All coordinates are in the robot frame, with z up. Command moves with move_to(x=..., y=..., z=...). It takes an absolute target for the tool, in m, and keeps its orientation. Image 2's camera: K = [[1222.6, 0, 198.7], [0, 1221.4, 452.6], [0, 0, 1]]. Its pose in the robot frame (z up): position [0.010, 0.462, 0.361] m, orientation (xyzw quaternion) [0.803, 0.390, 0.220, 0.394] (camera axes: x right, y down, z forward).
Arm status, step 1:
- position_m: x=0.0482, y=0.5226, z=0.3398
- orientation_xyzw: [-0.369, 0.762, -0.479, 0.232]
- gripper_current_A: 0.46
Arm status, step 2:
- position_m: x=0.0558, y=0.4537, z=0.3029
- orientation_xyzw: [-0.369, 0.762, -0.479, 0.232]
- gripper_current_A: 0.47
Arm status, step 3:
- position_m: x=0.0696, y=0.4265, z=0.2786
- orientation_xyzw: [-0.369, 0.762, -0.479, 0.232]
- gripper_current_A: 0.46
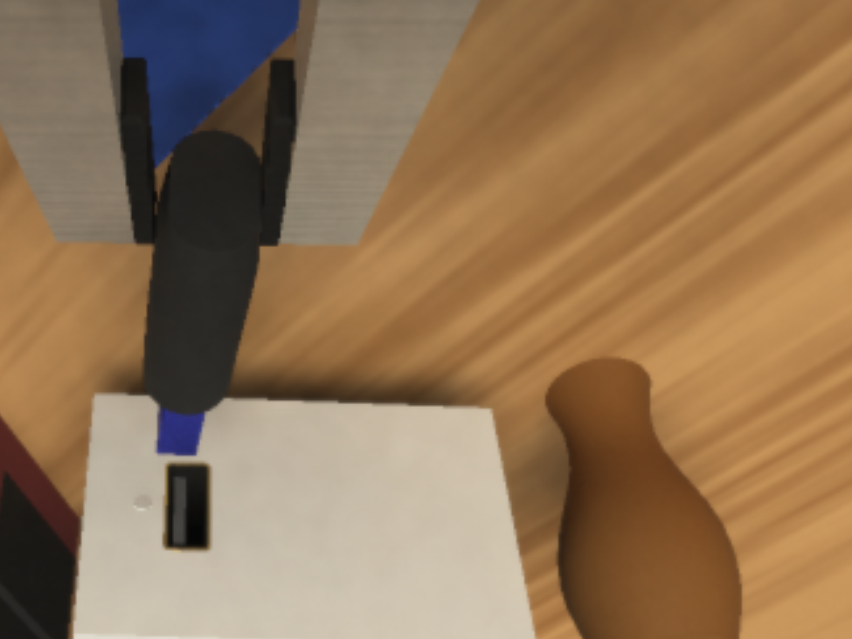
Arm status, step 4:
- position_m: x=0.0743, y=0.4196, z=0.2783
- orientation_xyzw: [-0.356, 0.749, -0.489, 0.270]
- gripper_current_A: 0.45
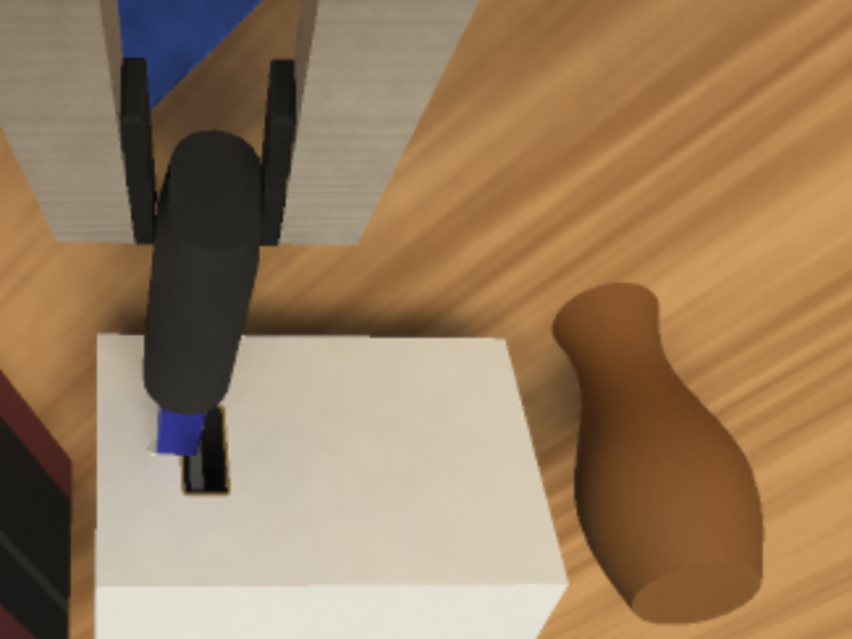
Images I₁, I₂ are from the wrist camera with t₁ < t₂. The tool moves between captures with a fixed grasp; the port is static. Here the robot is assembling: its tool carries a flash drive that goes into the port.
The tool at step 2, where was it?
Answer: x=0.0558, y=0.4537, z=0.3029
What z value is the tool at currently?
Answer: 0.2783 m
